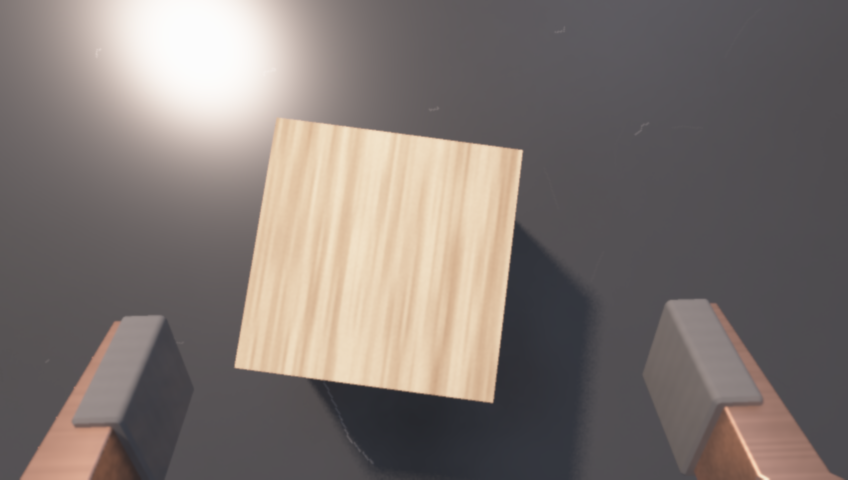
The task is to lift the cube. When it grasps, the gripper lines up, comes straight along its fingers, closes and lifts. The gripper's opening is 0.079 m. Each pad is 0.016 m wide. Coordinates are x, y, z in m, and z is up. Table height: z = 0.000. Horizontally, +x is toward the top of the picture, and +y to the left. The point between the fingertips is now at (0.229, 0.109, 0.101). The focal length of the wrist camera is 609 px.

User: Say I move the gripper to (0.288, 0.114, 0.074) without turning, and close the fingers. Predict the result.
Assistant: The fingers miss it, and close on air.

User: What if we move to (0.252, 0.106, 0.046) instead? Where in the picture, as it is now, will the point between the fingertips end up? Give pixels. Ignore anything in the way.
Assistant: (431, 243)

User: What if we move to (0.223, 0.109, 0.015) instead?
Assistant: (417, 350)

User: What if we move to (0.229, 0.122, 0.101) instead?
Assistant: (339, 346)
